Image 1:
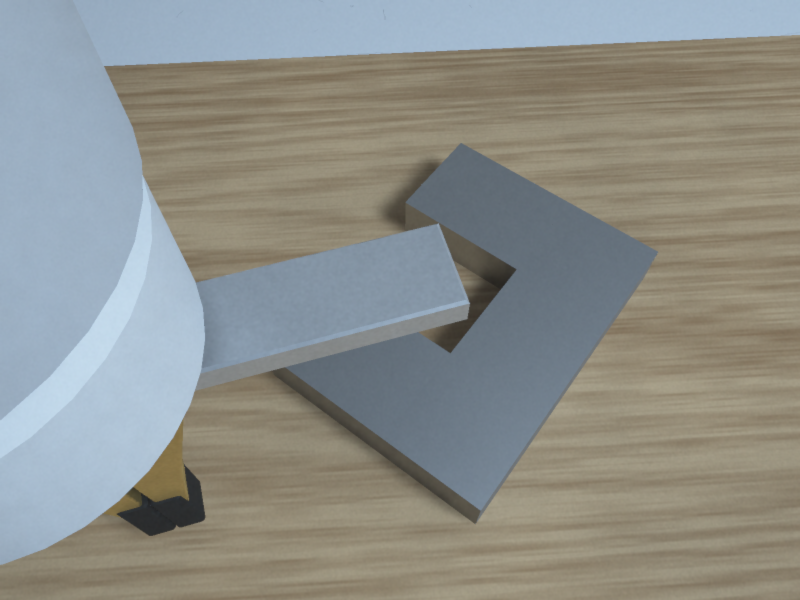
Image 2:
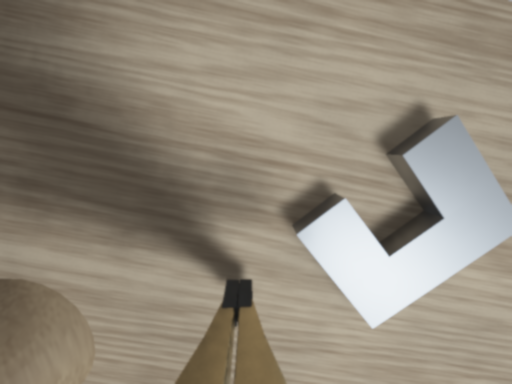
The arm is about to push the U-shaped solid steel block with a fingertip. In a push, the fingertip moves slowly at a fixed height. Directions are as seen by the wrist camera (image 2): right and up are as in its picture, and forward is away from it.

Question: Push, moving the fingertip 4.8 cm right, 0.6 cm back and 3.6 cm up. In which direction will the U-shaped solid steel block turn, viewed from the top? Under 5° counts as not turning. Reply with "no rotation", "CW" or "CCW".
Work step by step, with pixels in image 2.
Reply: The push goes from (239, 287) to (333, 220).
In image 2, it goes mostly right.
The center of mass is at (405, 231).
The push's line passes above the center of mass.
Pushing right, above the center of mass, turns it clockwise.
Answer: CW
